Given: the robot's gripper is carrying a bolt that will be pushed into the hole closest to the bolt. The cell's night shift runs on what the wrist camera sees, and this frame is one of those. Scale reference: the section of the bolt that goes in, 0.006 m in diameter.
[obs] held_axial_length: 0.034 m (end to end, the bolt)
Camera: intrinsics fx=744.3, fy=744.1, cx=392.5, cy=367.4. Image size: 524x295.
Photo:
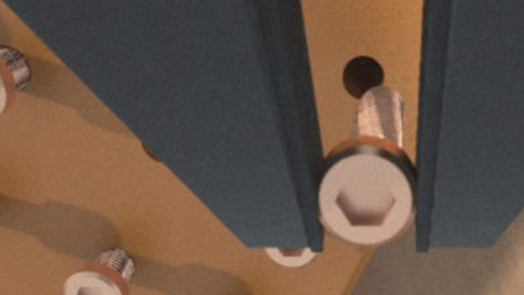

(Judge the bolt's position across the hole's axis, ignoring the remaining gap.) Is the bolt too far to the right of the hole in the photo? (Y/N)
Y
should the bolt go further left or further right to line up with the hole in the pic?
further left
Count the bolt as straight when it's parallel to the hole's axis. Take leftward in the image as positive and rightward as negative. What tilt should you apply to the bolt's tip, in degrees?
3°
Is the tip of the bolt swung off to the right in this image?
Yes.
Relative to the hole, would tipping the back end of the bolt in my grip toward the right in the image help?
Yes
